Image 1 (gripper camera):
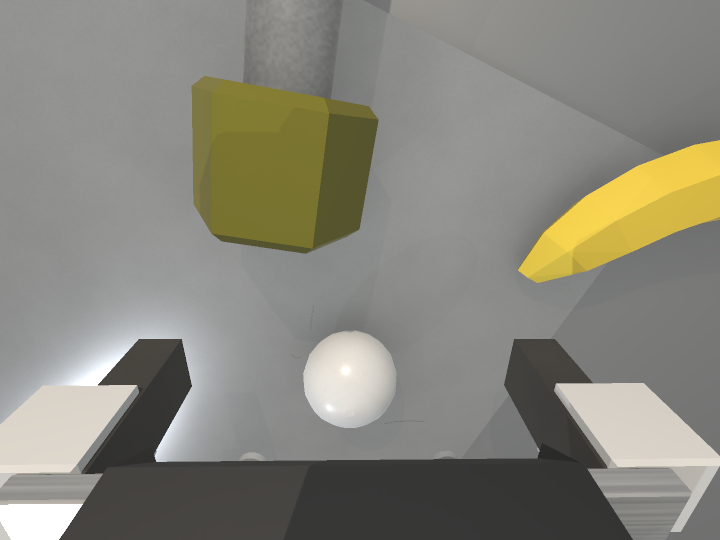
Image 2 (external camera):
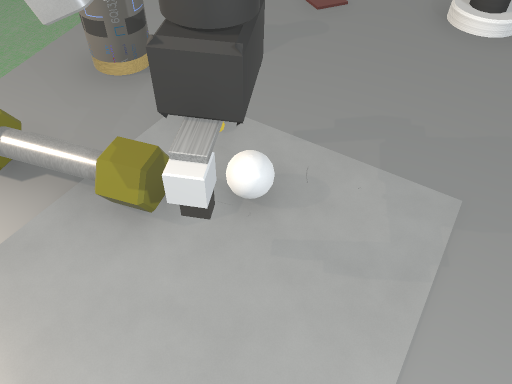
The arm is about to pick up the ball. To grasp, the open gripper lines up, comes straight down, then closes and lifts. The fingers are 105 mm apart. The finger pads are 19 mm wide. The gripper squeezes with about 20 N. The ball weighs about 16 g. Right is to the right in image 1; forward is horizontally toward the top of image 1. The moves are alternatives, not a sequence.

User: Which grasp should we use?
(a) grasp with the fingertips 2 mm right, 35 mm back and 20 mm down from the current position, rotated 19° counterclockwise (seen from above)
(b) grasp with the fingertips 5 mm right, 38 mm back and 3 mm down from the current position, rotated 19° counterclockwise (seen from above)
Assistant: (a)

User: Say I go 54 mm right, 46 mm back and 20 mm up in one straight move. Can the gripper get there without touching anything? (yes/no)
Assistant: yes
